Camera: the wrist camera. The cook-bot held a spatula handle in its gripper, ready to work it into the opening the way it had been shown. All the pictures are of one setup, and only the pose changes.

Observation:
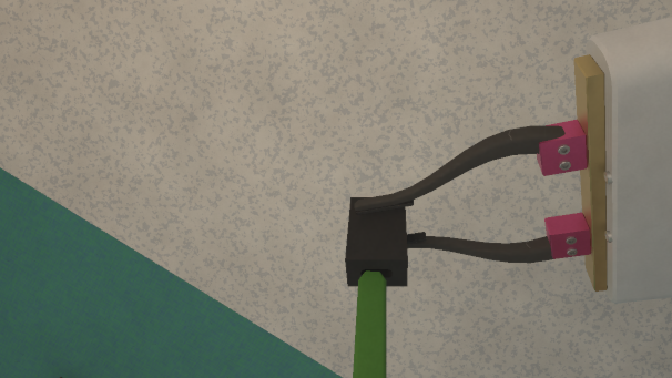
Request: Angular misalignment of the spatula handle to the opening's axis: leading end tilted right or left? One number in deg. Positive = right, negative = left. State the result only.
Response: 0
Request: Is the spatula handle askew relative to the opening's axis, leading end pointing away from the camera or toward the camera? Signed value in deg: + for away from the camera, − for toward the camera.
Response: 0
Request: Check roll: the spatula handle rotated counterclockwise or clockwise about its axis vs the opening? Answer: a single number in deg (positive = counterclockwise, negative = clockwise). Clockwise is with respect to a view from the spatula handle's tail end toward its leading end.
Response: -3
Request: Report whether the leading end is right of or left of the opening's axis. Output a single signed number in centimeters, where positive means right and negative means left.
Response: -0.18
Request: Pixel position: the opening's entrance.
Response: (376, 273)
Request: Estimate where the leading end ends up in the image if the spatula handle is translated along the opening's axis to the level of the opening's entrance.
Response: (372, 271)
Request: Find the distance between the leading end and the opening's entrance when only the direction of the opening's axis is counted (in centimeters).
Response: 0.06 cm

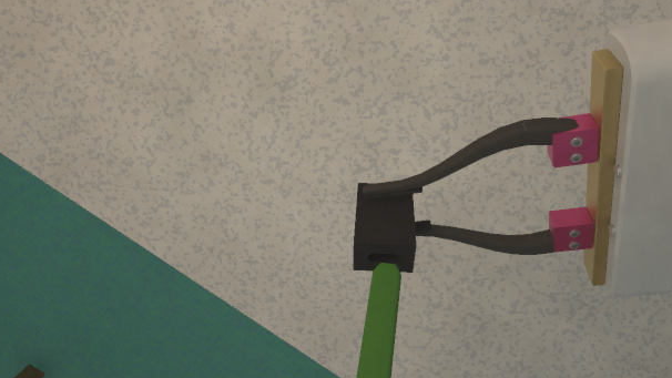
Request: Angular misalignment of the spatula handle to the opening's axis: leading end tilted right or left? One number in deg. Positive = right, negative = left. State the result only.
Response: +7
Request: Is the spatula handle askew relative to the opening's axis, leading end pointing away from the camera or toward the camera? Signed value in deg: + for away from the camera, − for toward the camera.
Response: -8
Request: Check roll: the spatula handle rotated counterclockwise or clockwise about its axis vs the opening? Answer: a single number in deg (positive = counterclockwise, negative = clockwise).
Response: +1
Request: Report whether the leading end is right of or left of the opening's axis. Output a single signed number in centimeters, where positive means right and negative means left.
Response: +0.17
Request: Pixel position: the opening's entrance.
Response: (383, 258)
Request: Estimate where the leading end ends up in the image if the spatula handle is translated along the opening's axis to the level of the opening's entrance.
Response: (388, 253)
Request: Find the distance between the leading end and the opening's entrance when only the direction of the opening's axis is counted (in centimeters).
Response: 0.58 cm

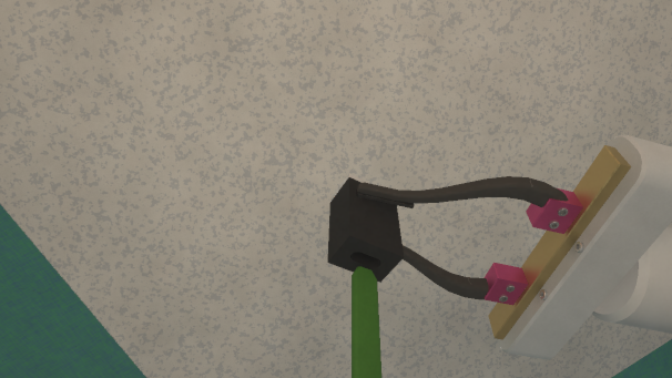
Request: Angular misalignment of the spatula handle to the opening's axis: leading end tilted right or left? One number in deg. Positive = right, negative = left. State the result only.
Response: +1
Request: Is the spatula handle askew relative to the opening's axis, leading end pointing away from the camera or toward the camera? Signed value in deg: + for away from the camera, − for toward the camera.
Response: -6
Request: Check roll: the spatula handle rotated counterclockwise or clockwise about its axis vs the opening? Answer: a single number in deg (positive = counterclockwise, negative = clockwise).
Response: 0
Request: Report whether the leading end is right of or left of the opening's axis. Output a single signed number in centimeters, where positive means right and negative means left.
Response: -0.08
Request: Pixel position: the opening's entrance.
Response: (365, 260)
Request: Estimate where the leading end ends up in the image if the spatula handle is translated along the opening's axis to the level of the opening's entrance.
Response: (364, 268)
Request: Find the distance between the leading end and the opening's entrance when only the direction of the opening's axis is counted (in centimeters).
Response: 0.04 cm

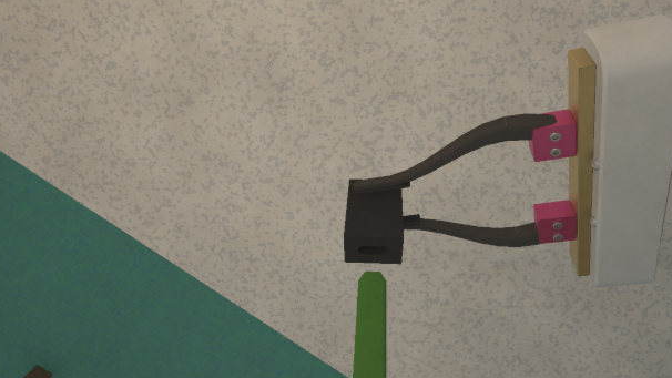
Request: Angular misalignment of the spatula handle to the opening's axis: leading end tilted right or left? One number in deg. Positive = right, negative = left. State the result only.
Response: 0
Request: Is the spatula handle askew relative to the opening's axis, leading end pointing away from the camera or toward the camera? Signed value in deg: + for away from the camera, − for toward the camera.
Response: 0
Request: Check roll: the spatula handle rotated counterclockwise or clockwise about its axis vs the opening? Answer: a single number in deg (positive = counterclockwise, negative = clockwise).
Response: 0
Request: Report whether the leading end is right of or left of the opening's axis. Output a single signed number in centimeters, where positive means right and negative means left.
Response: 0.00
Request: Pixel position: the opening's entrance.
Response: (373, 250)
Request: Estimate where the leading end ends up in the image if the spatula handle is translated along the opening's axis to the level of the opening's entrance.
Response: (373, 250)
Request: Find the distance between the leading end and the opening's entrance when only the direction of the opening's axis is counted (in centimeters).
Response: 1.17 cm
